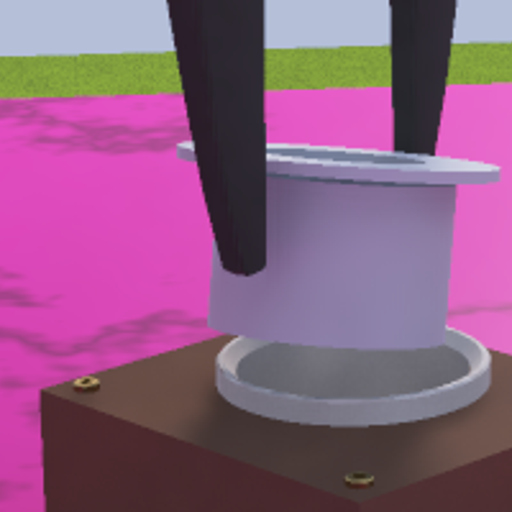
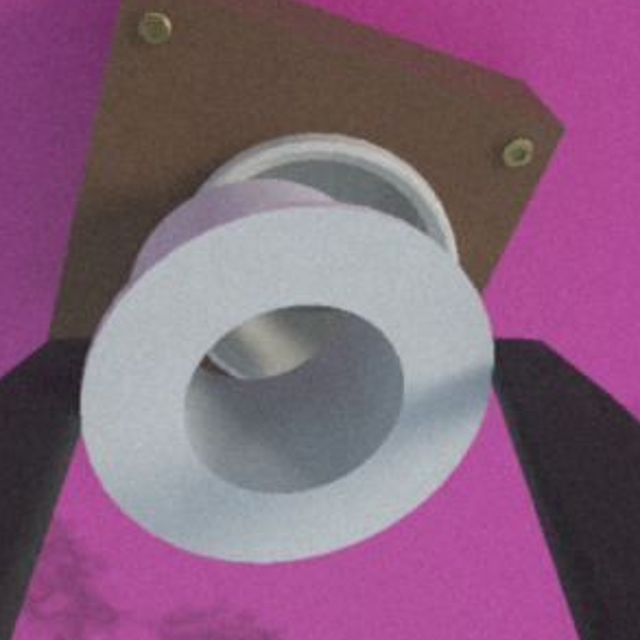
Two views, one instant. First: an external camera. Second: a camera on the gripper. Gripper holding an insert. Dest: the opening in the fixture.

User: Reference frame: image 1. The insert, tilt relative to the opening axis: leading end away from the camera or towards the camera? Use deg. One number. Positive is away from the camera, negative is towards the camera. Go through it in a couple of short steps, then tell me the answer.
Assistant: If it were straight, the insert would be seen about 72° from end-on
It's seen about 83° from end-on
Its tail end leans 83 - 72 = 11° away from the camera, so its leading end points towards the camera
Answer: -11
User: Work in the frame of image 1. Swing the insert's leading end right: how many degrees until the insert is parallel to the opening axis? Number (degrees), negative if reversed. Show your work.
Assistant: Leading end at (326, 332)
20 mm back along its center line: (335, 210)
If it were straight, that would be at (324, 213)
The difference has a component of 10.9 px right
At about 6.22 px/mm, that's 10.9 / 6.22 = 1.8 mm
Its tail end leans asin(1.8 / 20) = 5° that way, so its leading end points left
Answer: 5
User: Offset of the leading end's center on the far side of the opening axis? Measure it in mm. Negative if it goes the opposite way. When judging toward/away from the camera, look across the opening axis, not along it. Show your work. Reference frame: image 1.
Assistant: Image 1: leading end at (326, 332), opening at (353, 356)
Image 2: leading end at (256, 300), opening at (315, 281)
Let g be the gap along the axis, d the offset away from image 1's camera, and s the offset to the right in image 1
s ≈ -4.3 mm
In image 1 it looks 3.8 mm out along the axis: 0.95 g + 0.31 d = 3.8
In image 2 it looks -9.0 mm across the axis (right is positive): 0.91 d + 0.42 s = -9.0
Solving: g = 6.6 mm, d = -7.9 mm
Answer: -7.9
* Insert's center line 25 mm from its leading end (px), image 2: (290, 389)
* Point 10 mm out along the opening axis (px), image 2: (316, 312)
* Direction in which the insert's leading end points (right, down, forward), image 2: [-0.21, -0.50, 0.84]
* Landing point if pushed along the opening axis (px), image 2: (258, 281)
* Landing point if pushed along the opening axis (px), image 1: (326, 371)
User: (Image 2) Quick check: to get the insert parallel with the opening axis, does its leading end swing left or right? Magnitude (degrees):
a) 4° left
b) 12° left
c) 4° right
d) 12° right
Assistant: d
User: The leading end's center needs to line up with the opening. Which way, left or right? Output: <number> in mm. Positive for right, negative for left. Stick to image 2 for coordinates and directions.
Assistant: 9.1
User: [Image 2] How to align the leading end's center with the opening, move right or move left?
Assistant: Right
